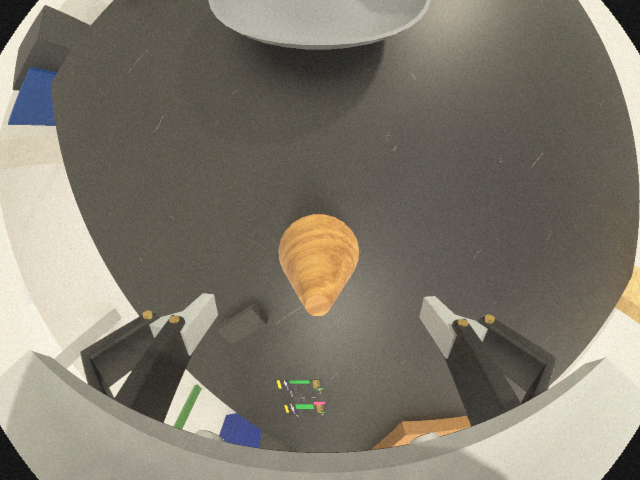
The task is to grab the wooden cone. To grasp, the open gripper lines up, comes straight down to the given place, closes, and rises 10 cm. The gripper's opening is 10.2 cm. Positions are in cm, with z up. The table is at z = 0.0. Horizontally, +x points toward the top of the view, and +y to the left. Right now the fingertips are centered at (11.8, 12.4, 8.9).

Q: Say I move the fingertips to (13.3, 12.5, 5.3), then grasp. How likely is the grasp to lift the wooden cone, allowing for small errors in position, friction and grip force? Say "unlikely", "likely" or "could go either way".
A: unlikely
